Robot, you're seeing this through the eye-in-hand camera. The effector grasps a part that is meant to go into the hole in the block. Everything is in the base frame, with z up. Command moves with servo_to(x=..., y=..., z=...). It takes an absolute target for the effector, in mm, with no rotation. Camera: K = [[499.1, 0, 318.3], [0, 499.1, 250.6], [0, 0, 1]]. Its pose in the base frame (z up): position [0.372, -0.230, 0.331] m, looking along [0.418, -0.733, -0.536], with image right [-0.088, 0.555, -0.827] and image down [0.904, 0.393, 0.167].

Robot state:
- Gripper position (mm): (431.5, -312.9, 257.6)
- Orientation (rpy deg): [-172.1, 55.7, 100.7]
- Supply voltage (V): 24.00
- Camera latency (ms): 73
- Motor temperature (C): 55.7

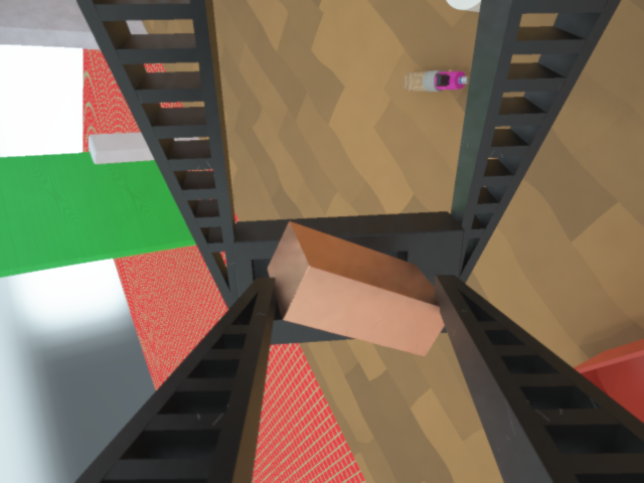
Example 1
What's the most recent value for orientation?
[-172.1, 55.7, 100.7]
